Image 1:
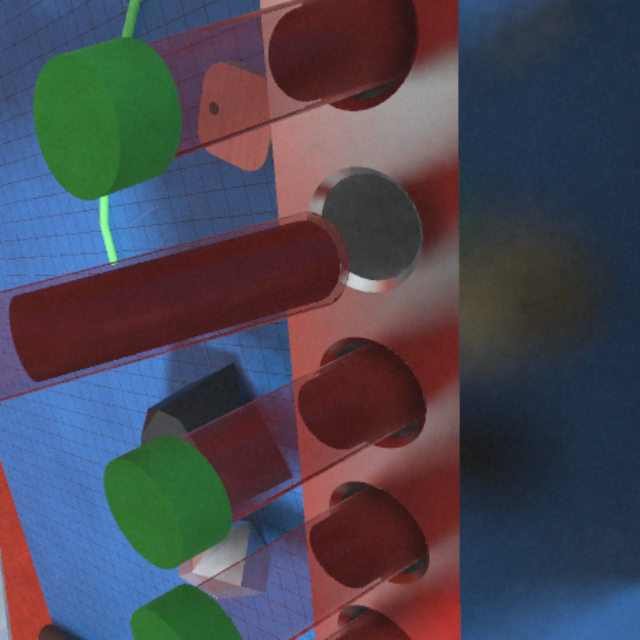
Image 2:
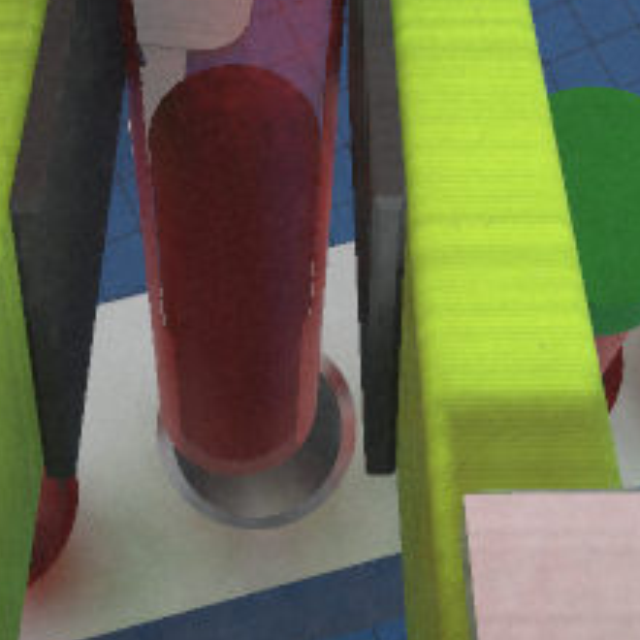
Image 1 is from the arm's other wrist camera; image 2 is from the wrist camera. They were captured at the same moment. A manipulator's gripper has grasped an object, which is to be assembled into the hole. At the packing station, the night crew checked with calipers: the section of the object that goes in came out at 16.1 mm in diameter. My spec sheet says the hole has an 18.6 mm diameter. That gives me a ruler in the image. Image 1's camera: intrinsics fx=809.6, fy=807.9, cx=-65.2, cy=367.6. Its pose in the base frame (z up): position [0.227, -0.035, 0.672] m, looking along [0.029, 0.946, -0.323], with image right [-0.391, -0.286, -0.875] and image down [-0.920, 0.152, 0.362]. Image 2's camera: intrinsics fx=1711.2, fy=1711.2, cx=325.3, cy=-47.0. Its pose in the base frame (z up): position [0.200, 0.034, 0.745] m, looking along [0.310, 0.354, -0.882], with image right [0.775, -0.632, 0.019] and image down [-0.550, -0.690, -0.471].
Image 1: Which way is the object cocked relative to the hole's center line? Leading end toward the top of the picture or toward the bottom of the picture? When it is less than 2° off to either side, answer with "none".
Down

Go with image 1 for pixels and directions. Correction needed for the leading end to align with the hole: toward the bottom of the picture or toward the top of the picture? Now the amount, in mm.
Up, 1.3 mm

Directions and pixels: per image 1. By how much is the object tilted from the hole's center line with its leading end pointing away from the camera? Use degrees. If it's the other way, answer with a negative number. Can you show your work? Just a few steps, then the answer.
If it were straight, the object would be seen about 45° from end-on
It's seen about 53° from end-on
Its rear end leans 53 - 45 = 8° further from the camera, so its leading end points nearer to the camera
So: -8

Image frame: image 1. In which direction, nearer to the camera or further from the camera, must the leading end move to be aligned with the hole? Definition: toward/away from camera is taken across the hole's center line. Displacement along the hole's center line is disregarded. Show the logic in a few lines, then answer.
Image 1: leading end at (317, 258), hole at (361, 230)
Image 2: leading end at (238, 403), hole at (256, 425)
Let g be the gap along the axis, d the offset away from image 1's camera, and s the offset downward in image 1
s ≈ 1.3 mm
In image 1 it looks 7.5 mm out along the axis: 0.67 g + 0.74 d = 7.5
In image 2 it looks -1.7 mm across the axis (right is positive): -0.58 d - 0.81 s = -1.7
Solving: g = 10.0 mm, d = 1.1 mm
So: Nearer
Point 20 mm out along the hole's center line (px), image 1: (273, 269)
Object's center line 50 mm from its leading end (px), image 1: (37, 335)
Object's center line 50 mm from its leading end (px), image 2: (234, 147)
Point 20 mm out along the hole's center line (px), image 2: (253, 379)
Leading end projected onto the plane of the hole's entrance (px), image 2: (240, 425)
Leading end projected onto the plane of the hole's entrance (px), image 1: (359, 240)

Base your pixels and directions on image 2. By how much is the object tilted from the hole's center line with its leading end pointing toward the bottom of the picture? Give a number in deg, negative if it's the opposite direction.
10

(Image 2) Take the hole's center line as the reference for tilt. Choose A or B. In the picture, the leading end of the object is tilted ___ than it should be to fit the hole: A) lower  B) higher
A
